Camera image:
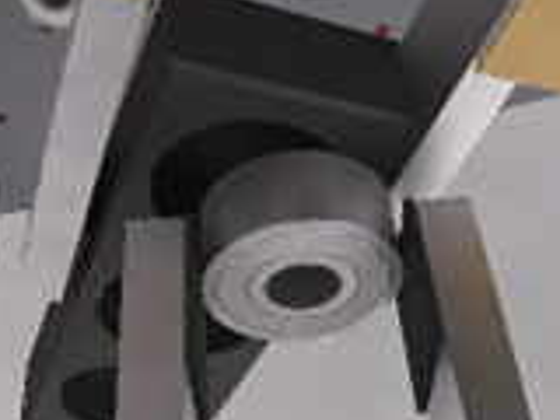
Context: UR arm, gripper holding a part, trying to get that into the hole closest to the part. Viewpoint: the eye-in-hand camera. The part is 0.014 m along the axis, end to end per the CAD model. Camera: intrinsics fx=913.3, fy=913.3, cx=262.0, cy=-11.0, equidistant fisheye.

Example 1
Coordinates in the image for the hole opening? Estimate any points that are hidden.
(247, 193)
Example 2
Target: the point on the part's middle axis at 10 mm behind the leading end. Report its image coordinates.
(301, 266)
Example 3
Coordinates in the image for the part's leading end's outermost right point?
(391, 208)
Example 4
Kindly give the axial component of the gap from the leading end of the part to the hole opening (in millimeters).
3.4 mm
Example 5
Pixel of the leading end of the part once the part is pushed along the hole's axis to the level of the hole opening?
(294, 202)
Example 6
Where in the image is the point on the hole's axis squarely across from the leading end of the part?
(248, 208)
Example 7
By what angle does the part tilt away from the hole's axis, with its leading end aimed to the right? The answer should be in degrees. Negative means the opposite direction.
0
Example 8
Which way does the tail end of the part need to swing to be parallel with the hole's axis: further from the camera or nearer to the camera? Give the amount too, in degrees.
0 degrees
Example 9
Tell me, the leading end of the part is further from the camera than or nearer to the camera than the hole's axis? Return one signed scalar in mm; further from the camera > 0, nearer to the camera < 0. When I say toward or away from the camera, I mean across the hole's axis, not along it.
3.3
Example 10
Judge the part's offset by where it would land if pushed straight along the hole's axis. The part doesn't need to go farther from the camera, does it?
No, it doesn't.
